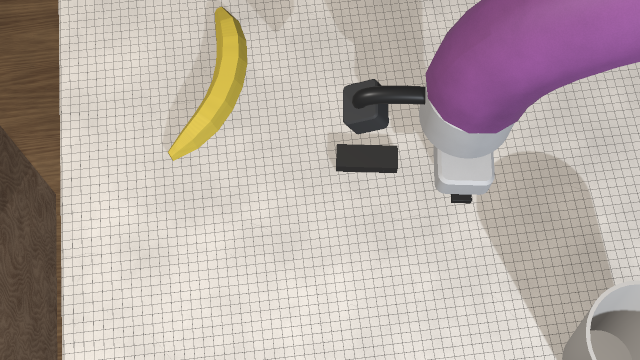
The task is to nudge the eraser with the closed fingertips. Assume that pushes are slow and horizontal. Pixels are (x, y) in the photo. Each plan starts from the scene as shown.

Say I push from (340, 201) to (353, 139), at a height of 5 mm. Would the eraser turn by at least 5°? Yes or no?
Yes

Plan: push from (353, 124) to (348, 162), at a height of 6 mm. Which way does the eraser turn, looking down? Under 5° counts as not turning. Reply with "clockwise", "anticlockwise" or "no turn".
anticlockwise

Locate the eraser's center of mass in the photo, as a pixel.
(366, 158)

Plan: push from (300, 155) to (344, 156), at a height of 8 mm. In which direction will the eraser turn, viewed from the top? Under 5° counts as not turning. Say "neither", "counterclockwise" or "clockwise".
neither

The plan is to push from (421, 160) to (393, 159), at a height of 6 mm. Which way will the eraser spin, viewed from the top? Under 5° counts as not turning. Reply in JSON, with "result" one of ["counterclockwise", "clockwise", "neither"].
{"result": "neither"}

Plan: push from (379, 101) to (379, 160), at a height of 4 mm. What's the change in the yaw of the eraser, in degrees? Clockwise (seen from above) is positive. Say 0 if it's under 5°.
26
